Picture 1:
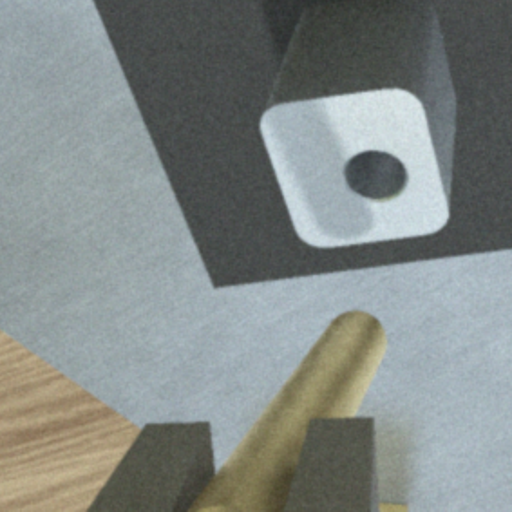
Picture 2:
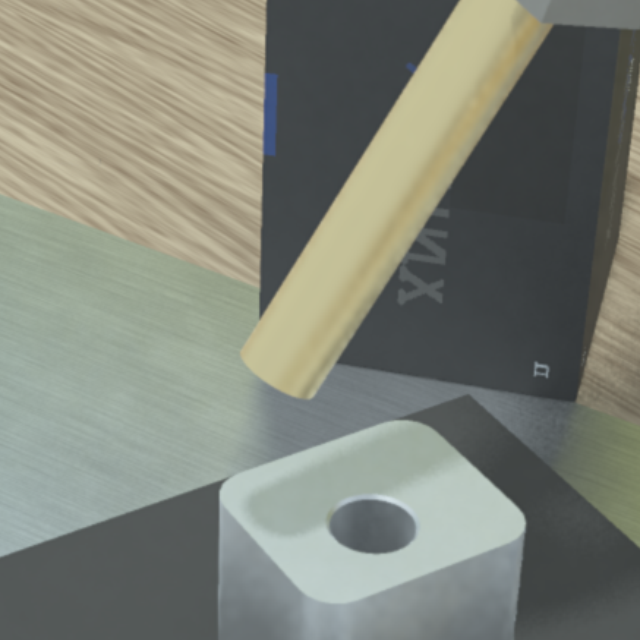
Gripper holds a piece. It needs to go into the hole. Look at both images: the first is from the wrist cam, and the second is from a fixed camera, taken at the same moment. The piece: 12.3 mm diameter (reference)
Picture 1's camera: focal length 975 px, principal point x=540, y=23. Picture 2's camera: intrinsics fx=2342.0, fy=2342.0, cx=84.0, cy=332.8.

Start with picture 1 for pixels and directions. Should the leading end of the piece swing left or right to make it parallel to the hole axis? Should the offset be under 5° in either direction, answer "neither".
Left
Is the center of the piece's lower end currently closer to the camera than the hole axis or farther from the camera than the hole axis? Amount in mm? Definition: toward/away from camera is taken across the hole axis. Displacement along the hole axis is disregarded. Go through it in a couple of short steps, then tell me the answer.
Picture 1: leading end at x=355, y=342, hole at x=375, y=176
Picture 2: leading end at x=277, y=373, hole at x=372, y=523
Let g be the gap along the axis, d the offset away from picture 1's camera, and s the offset to the right in picture 1
s ≈ 1.8 mm
In picture 1 it looks 32.0 mm out along the axis: 0.63 g + 0.78 d - 0.01 s = 32.0
In picture 2 it looks 20.6 mm out along the axis: 0.77 g - 0.16 d - 0.61 s = 20.6
Solving: g = 31.4 mm, d = 15.7 mm
Answer: Farther, 15.7 mm
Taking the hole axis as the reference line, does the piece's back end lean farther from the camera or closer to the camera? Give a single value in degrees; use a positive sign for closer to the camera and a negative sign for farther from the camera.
32
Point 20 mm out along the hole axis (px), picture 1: x=363, y=240
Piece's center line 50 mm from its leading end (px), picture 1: x=296, y=439
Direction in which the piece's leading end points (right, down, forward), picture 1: [-0.02, 0.05, 1.00]
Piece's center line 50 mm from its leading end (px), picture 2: x=463, y=79
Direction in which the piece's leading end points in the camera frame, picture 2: [-0.48, 0.81, 0.34]
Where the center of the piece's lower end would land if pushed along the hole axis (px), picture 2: x=272, y=540
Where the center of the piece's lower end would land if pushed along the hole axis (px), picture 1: x=373, y=233
